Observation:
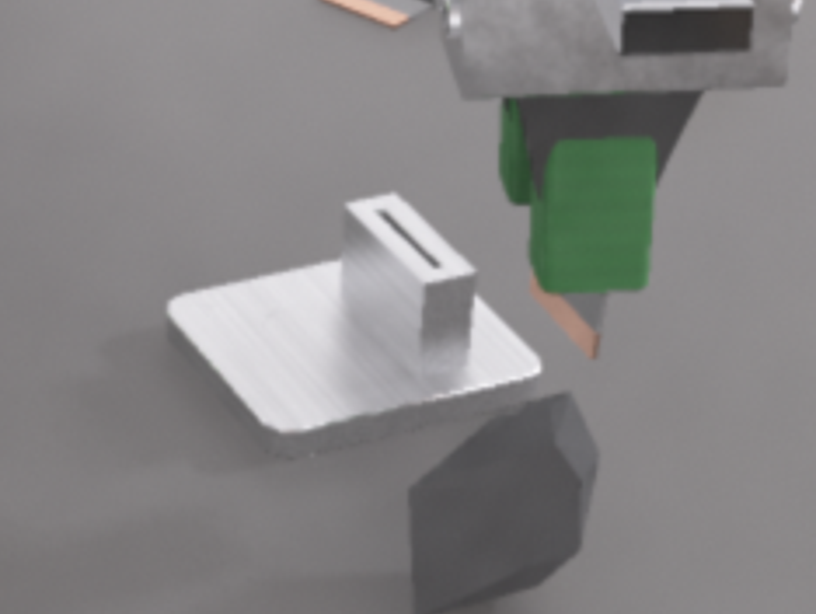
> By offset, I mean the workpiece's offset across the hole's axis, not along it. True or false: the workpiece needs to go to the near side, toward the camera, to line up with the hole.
False
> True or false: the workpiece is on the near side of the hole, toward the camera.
True
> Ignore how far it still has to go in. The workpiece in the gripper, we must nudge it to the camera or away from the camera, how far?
Away from the camera, 21.4 mm.
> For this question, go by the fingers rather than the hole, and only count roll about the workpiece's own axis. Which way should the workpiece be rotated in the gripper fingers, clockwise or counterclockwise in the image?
Clockwise
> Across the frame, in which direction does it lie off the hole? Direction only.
right
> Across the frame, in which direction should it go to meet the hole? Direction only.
left
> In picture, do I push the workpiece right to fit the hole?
No
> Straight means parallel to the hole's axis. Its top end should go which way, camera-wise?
Away from the camera.
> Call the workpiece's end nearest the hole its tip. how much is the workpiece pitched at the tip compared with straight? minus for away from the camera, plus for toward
-3.9°
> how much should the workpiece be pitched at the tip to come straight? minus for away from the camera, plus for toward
+3.9°
